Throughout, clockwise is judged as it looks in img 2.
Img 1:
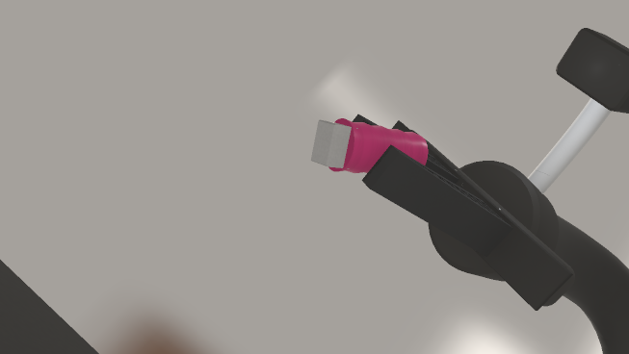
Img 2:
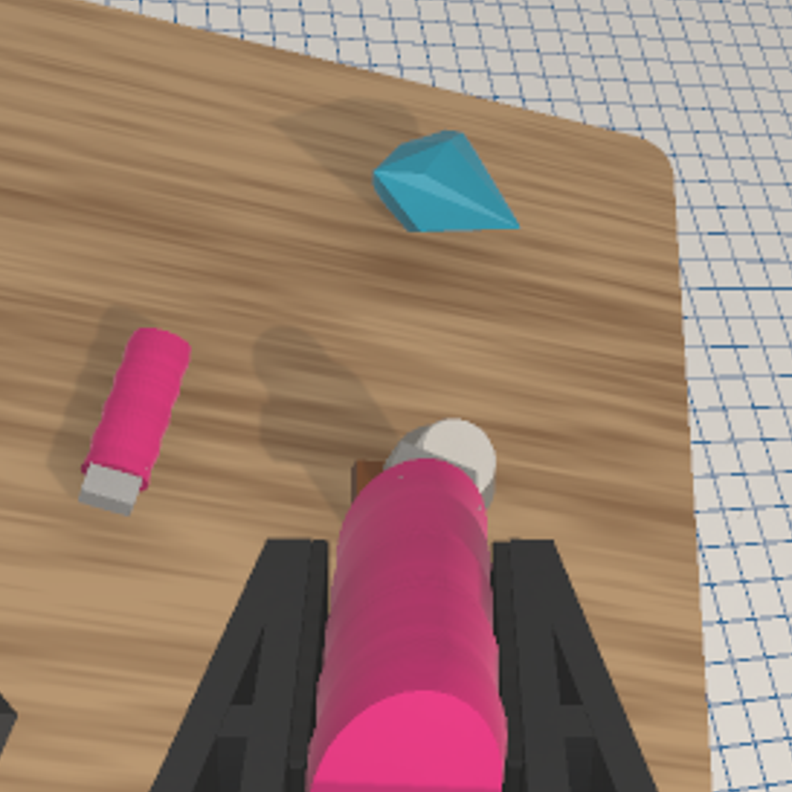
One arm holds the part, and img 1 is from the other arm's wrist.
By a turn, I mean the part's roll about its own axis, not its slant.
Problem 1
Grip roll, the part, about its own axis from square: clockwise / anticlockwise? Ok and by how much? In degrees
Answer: 22° clockwise
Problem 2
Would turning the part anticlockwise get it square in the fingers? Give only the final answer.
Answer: Yes
